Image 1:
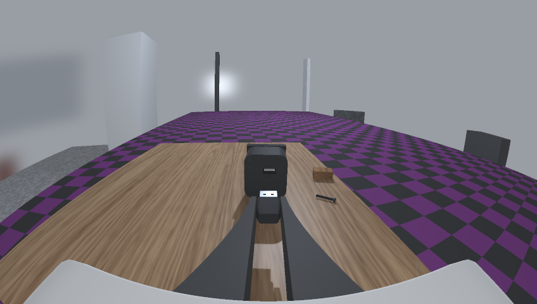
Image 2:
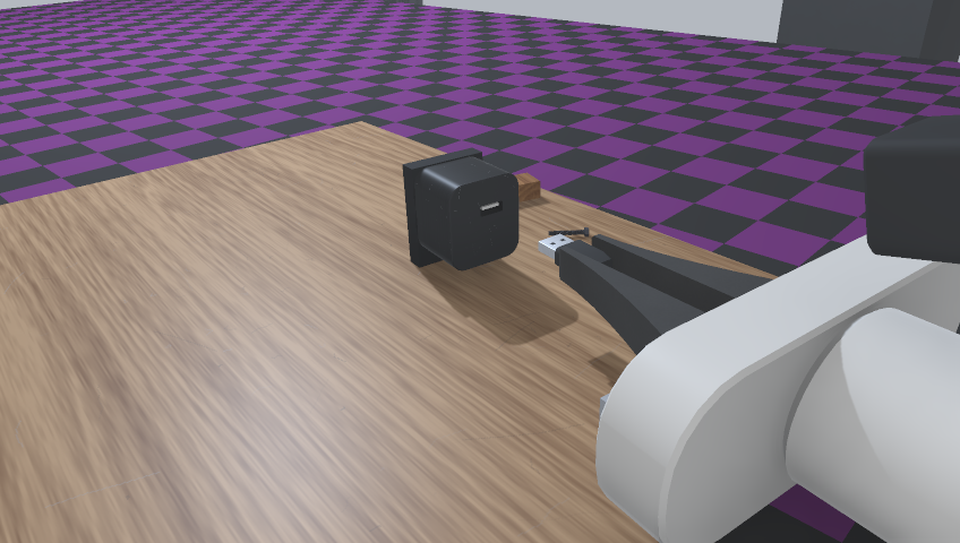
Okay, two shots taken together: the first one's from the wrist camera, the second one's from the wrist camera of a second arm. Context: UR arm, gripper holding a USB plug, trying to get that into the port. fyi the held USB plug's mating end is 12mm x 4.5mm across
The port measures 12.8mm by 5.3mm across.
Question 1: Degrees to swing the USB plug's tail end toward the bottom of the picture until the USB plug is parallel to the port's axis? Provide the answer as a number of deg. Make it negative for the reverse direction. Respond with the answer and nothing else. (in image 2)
0
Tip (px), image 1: (268, 193)
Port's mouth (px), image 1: (269, 171)
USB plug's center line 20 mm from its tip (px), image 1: (268, 207)
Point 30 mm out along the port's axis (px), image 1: (269, 184)
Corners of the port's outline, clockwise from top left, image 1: (262, 168), (276, 168), (276, 174), (262, 173)
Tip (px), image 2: (549, 242)
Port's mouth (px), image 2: (491, 208)
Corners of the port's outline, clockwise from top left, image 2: (480, 206), (502, 200), (502, 210), (480, 217)
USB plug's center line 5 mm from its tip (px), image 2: (556, 246)
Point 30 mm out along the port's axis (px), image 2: (531, 229)
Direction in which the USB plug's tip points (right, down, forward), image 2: [-0.56, -0.37, 0.74]
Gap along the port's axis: 43.5 mm
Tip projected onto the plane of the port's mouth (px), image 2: (490, 210)
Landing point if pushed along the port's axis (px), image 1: (268, 172)
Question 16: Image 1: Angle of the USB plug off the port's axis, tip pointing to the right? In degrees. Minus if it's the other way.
0
